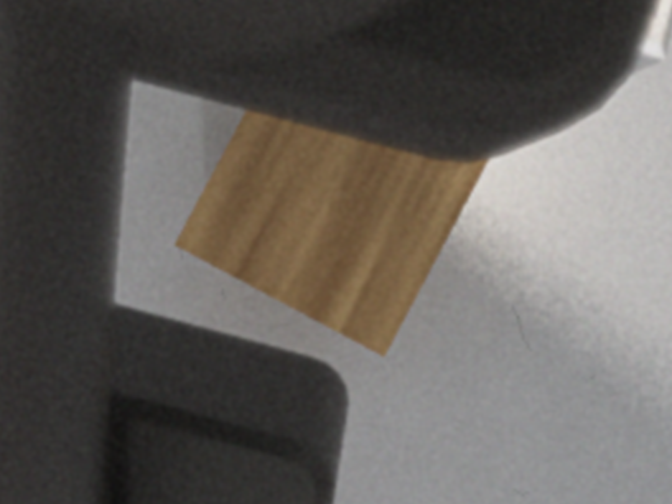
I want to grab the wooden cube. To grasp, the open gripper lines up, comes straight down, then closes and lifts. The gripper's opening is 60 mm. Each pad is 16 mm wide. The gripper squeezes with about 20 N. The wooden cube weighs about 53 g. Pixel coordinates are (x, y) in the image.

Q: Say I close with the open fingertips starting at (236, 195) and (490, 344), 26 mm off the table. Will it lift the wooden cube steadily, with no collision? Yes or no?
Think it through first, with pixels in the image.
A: Way in: a finger hits the wooden cube at (204, 227).
Answer: No
